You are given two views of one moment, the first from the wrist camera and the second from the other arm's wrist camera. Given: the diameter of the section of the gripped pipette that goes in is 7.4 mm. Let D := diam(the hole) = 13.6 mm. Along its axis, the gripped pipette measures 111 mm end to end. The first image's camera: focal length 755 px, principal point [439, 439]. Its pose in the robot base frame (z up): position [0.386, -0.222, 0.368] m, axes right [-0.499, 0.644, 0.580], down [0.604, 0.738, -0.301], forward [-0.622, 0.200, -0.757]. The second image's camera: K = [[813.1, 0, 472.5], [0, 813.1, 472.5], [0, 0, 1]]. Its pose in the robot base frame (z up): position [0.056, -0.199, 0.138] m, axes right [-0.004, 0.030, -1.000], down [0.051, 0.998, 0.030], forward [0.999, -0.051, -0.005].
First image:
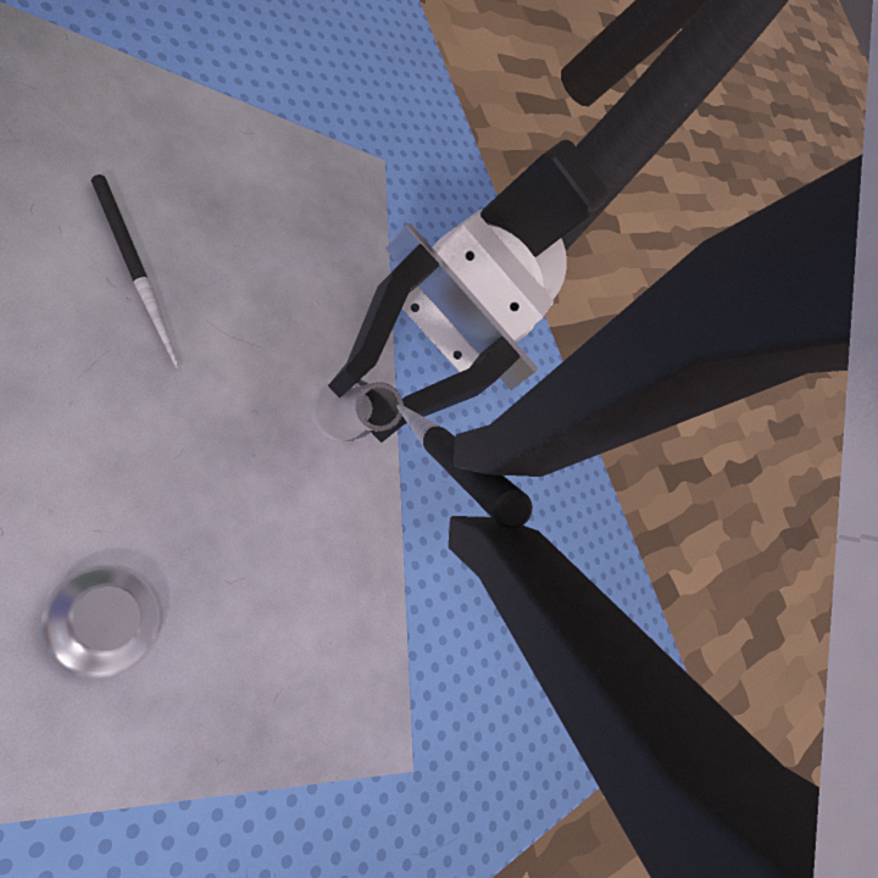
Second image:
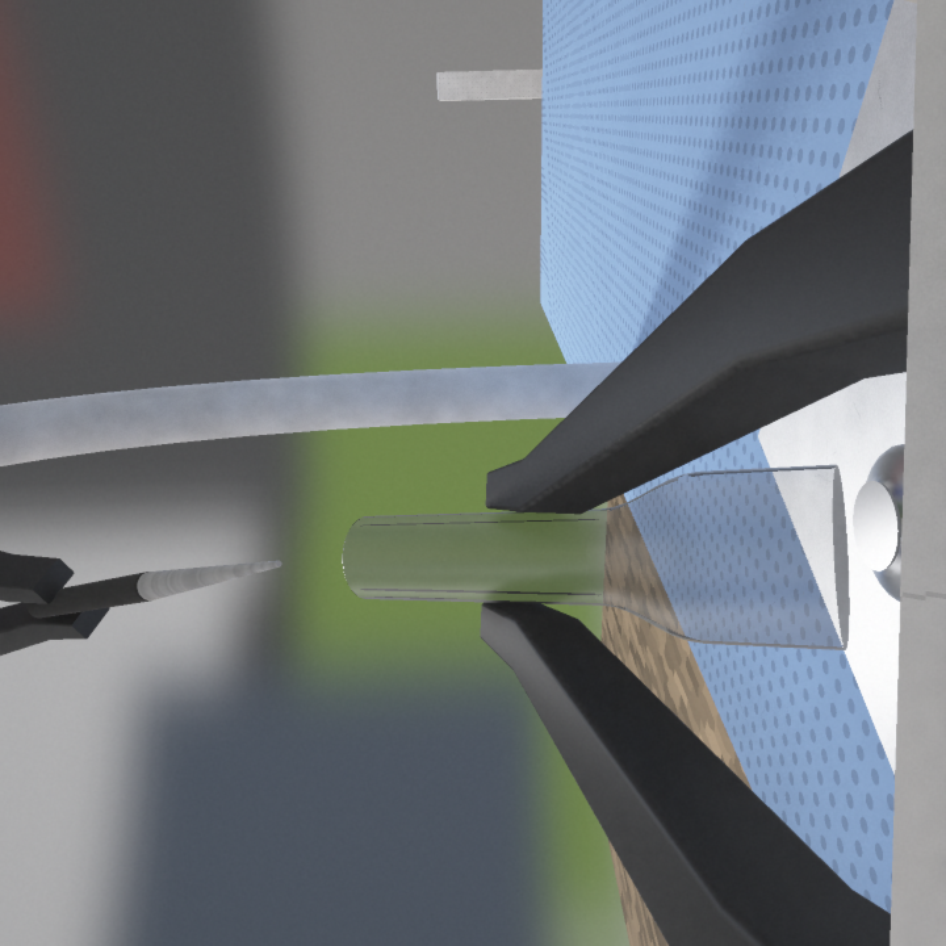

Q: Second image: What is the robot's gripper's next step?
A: Swing the gripped pipette's tail end 7 deg toward the top of the picture and 9 deg to the near side, pivoting on its tip. Then guide it straight in.
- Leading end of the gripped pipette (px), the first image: [398, 406]
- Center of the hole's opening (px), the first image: [379, 406]
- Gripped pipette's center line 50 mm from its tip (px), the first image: [435, 439]
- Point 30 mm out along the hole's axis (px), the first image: [398, 405]
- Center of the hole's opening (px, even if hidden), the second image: [366, 557]
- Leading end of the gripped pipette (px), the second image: [279, 563]
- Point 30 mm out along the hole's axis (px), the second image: [257, 557]
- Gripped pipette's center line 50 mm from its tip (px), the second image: [151, 585]
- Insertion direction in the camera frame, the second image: [0.88, -0.05, -0.47]
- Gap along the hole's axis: 23 mm
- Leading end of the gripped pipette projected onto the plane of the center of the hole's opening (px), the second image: [363, 564]
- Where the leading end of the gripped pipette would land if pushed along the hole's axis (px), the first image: [384, 407]
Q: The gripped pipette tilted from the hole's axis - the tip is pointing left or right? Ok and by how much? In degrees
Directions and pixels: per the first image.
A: Right, 1 deg
